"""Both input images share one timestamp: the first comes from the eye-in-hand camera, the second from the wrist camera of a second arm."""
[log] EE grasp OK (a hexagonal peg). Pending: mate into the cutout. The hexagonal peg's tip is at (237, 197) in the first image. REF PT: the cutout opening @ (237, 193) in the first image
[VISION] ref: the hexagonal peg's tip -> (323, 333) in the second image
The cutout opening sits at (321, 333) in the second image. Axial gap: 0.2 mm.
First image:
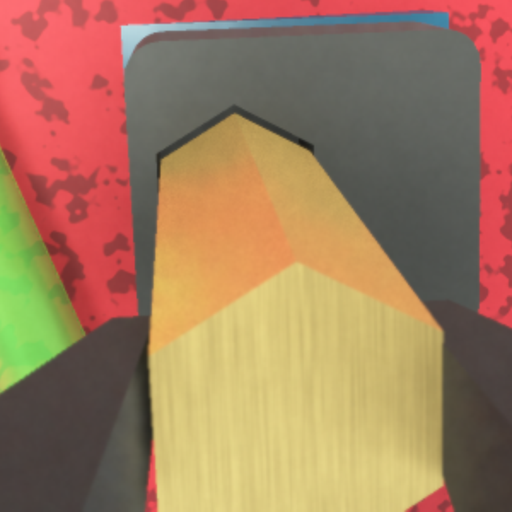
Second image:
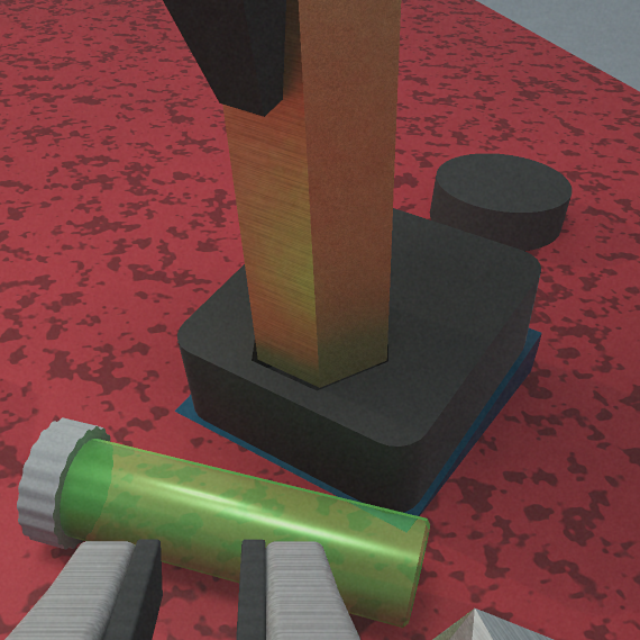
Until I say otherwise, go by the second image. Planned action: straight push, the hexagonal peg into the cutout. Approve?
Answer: Yes. It's lined up and straight, so push it straight in.
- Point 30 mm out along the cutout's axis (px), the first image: (248, 233)
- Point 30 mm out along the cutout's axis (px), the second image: (316, 245)
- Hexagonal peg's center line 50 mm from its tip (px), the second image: (316, 174)
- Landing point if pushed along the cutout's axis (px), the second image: (323, 334)
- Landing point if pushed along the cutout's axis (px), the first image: (237, 197)
